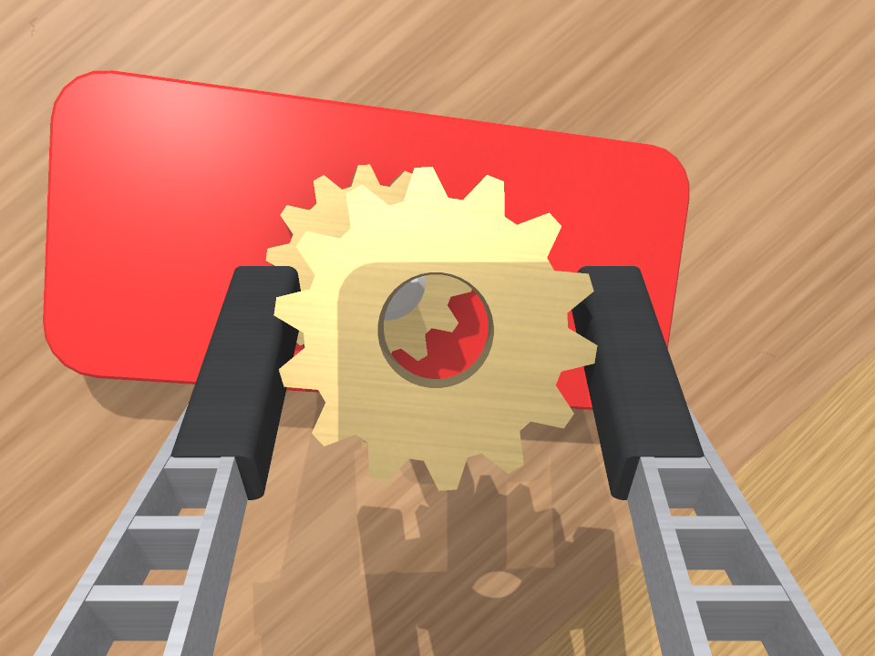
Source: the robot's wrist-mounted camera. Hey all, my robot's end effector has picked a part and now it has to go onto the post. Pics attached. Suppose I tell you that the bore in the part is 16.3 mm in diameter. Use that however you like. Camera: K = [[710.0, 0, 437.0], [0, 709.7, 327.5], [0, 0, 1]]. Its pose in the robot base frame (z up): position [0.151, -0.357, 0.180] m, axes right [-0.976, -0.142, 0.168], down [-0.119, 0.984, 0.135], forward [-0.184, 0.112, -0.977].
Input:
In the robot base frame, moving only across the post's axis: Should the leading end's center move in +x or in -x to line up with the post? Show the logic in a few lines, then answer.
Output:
Move right ≈ -6.1 mm, along [-0.99, -0.14, 0.00]
Move down in the image ≈ -6.1 mm, along [-0.14, 0.99, 0.00]
x: -6.1 × -0.99 + -6.1 × -0.14 = 6.9 mm
So: +x

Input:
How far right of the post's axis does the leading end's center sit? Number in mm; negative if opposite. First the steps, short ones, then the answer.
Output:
Leading end at (435, 326), post at (387, 282)
Gap along the axis ≈ 13.4 mm
Pushed straight on, it lands at (423, 316)
Its miss has a component of 35.1 px right
Scale that way ≈ 5.75 px/mm
Offset = 35.1 / 5.75 = 6.1 mm
So: 6.1

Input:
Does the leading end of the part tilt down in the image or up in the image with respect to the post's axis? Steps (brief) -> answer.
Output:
Leading end at (435, 326)
10 mm back along its center line: (435, 330)
If it were straight, that would be at (447, 336)
The difference has a component of 6.3 px up in the image
At about 6.98 px/mm, that's 6.3 / 6.98 = 0.9 mm
Its tail end leans asin(0.9 / 10) = 5° that way, so its leading end points down in the image
So: down

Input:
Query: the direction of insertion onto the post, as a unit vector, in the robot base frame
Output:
[0.00, 0.00, -1.00]

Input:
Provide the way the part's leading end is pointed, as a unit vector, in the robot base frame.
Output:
[-0.18, 0.07, -0.98]

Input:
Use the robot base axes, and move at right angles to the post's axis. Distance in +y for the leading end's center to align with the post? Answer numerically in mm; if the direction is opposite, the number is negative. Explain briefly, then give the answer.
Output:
Move right ≈ -6.1 mm, along [-0.99, -0.14, 0.00]
Move down in the image ≈ -6.1 mm, along [-0.14, 0.99, 0.00]
y: -6.1 × -0.14 + -6.1 × 0.99 = -5.2 mm
So: -5.2

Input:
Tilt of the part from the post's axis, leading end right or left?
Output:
right

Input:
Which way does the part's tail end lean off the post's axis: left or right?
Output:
left

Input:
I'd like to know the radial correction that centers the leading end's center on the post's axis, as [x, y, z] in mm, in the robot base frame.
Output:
[6.9, -5.2, 0.0]

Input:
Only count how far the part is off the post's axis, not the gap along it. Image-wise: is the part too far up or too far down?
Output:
Too far down

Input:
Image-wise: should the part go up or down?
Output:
Up
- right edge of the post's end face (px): (418, 281)
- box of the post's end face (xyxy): [357, 251, 418, 312]
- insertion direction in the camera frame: [-0.17, -0.14, 0.98]
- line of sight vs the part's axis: 3 deg
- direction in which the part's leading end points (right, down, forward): [0.00, -0.05, 1.00]
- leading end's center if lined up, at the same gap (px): (396, 288)
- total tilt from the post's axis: 11 deg
